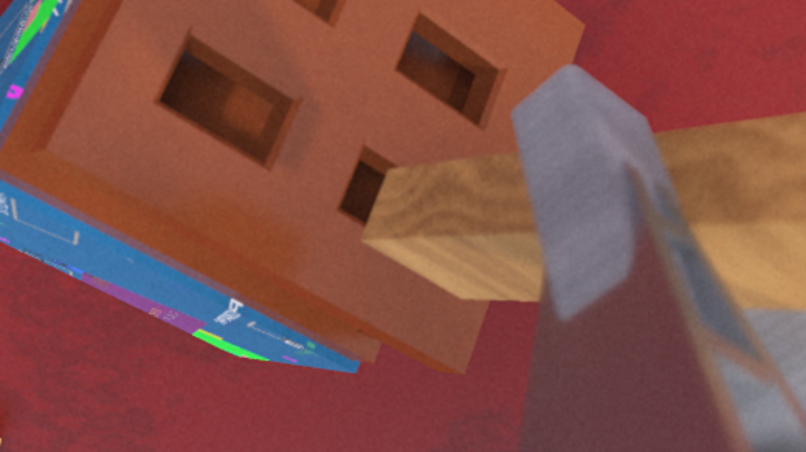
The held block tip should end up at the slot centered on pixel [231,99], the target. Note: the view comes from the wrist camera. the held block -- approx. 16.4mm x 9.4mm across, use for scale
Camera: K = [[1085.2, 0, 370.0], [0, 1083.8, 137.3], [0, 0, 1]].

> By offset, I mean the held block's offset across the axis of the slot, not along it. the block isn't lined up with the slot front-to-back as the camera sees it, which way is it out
back, away from the camera
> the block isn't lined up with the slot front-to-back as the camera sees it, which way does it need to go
forward, toward the camera
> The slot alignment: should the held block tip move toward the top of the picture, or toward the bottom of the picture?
up
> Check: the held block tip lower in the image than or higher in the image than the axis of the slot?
lower
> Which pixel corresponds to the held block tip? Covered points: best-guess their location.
(423, 235)
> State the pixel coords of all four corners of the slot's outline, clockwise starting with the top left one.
(193, 33), (296, 99), (268, 163), (161, 100)
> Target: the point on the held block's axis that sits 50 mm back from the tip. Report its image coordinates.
(778, 218)
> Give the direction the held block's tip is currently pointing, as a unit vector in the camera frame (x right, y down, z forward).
[-0.55, 0.10, 0.83]
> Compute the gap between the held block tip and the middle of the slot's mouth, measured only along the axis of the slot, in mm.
21.8 mm
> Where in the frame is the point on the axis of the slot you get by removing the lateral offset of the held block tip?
(315, 75)
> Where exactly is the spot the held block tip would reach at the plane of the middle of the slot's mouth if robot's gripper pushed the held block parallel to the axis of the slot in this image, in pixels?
(330, 239)
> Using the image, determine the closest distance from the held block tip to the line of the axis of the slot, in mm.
23.8 mm
